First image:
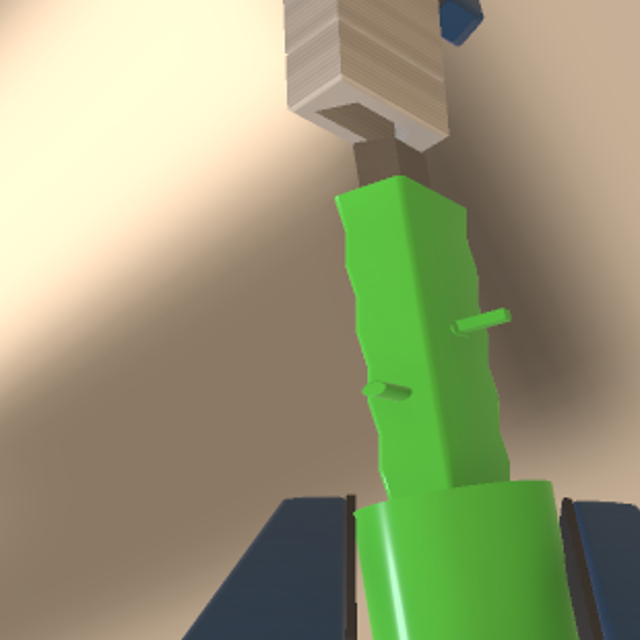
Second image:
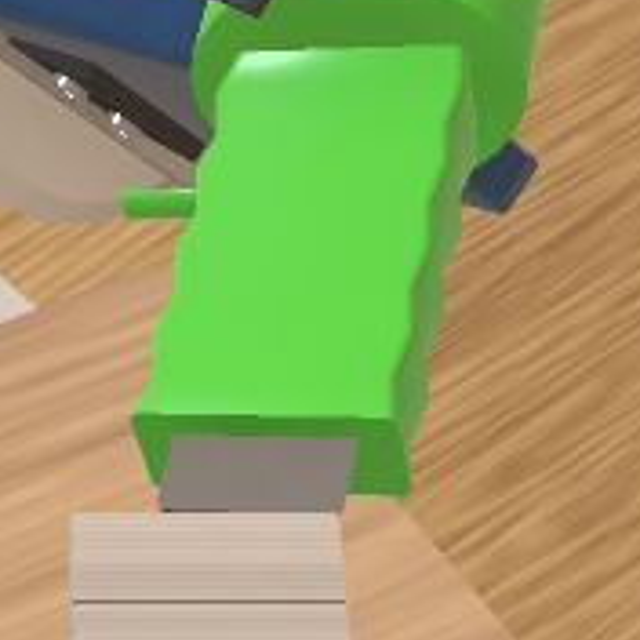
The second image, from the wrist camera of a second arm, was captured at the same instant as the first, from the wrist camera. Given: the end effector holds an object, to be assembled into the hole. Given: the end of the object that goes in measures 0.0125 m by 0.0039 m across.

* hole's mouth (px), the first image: (370, 125)
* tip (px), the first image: (394, 150)
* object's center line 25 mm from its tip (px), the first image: (430, 370)
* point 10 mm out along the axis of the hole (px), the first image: (375, 206)
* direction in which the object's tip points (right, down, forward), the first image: [-0.16, -0.98, 0.08]
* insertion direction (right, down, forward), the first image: [-0.04, -0.95, 0.30]
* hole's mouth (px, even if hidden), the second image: (199, 548)
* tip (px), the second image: (253, 529)
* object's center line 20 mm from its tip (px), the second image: (308, 293)
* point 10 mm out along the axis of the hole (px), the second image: (193, 430)
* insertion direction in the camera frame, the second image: [0.00, 0.85, -0.52]
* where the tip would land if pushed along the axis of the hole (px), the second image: (254, 549)
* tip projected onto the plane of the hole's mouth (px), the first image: (393, 137)
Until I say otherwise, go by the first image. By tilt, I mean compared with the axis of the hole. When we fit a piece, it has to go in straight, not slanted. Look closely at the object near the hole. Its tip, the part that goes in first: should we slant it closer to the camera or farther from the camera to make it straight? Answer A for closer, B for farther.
B
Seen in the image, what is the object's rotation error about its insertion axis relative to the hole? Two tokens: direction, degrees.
clockwise 15.7
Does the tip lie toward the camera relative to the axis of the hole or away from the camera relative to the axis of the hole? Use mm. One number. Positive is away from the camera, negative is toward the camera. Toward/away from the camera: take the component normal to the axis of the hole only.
2.6
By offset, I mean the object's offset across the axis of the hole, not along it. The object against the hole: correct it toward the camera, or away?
toward the camera
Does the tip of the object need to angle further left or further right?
Further right
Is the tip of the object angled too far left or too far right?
Too far left
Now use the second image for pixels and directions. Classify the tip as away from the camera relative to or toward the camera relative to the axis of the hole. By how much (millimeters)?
0.5 mm away
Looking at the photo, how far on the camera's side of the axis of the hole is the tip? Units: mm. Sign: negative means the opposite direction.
-0.5
